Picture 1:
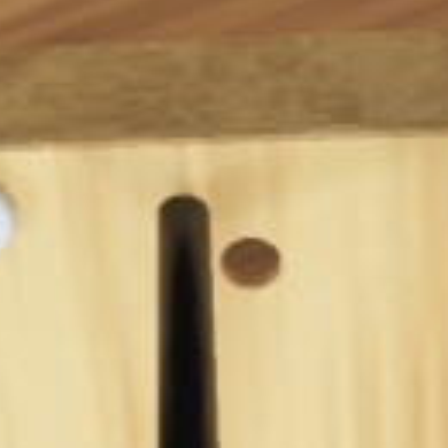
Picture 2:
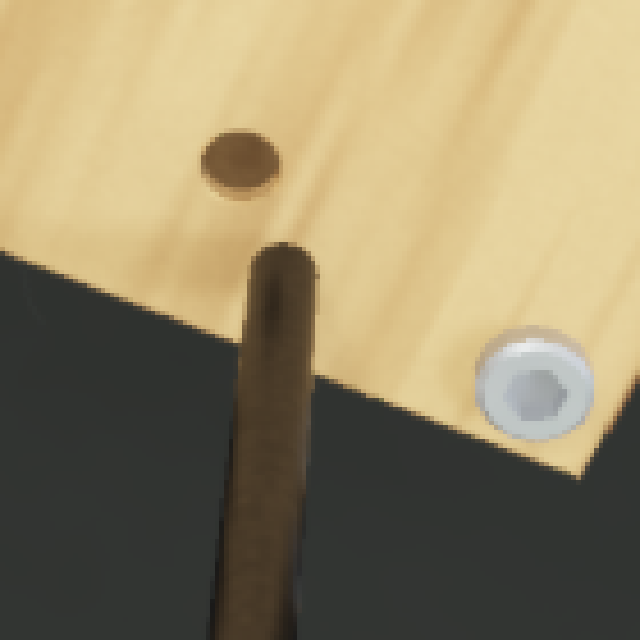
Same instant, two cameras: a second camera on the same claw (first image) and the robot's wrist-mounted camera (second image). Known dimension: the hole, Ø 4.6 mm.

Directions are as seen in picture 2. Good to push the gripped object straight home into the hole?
Not yet. Shift the gripped object 3 mm left and 6 mm toward the camera. Then push it straight in.
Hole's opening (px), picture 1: [251, 263]
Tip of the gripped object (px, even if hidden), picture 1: [183, 212]
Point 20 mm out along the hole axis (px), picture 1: [252, 437]
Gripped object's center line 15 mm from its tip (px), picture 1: [185, 338]
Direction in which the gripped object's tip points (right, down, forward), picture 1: [0.06, -0.48, 0.88]
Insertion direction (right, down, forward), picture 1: [0.10, -0.46, 0.88]
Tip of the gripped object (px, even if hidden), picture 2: [284, 269]
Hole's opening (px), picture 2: [240, 167]
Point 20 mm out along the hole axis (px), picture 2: [226, 358]
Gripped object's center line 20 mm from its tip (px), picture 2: [267, 460]
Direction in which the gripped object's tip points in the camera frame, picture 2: [0.15, -0.32, 0.93]
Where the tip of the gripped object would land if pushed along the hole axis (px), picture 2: [284, 267]
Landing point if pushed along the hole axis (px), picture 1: [183, 210]
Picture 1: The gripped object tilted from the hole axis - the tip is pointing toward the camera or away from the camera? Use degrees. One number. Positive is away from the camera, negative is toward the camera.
-1
